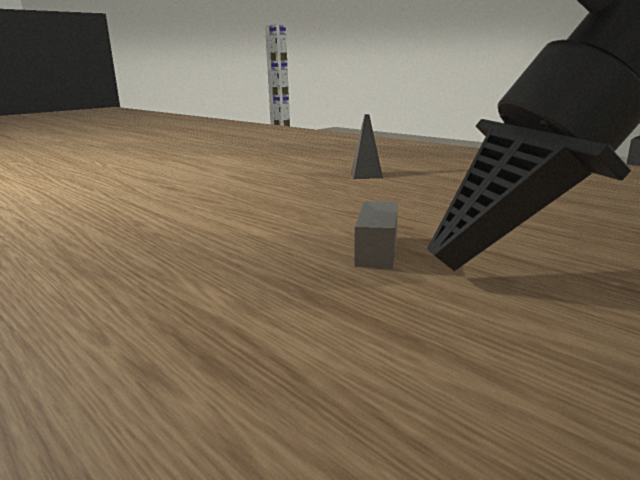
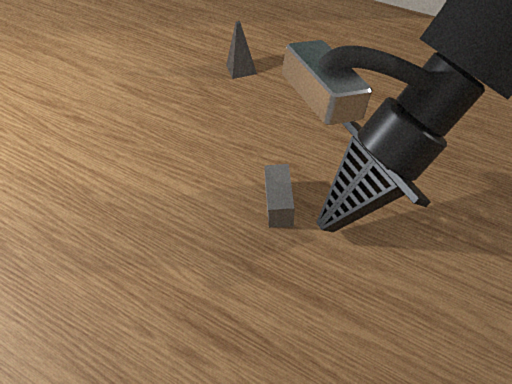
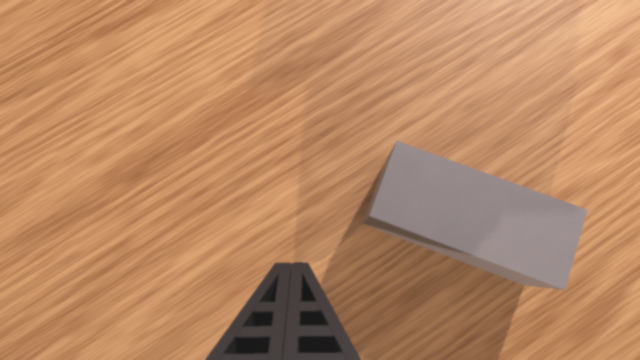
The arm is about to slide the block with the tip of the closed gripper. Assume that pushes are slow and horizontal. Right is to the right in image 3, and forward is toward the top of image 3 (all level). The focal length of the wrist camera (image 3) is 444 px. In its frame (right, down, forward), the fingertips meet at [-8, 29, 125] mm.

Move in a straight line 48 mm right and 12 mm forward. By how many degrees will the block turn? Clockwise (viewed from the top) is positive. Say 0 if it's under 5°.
0

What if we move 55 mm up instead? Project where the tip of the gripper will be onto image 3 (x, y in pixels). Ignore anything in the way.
[266, 299]
